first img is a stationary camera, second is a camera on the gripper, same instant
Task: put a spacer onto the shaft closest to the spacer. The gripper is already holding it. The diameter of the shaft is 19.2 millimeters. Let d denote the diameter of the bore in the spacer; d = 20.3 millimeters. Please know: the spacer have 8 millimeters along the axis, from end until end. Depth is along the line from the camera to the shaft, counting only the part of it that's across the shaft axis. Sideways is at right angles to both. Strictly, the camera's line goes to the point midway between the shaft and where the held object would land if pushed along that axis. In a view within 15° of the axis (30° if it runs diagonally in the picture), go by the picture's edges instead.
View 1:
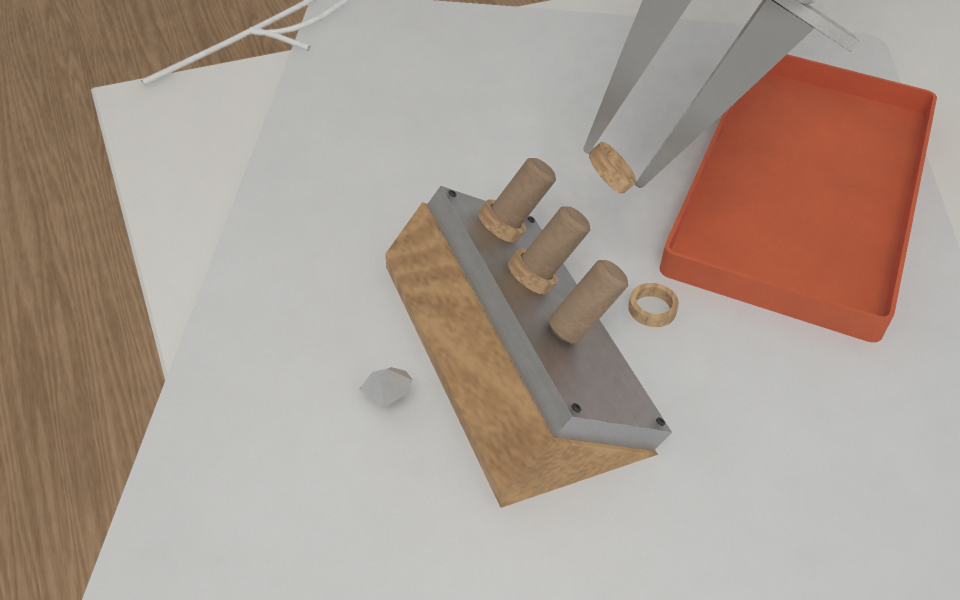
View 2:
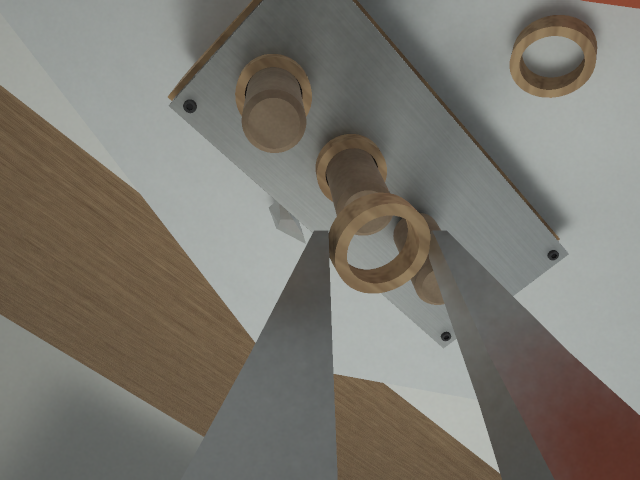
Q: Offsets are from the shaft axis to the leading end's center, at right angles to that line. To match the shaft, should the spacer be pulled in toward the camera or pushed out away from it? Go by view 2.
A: Pushed out
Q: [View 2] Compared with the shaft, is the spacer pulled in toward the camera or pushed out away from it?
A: Pulled in
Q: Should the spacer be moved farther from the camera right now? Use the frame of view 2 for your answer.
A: Yes
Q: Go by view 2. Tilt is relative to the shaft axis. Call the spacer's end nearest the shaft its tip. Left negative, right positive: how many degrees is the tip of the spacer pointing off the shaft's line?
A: -10°
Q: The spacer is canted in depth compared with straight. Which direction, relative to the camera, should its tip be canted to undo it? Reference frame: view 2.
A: Away from the camera
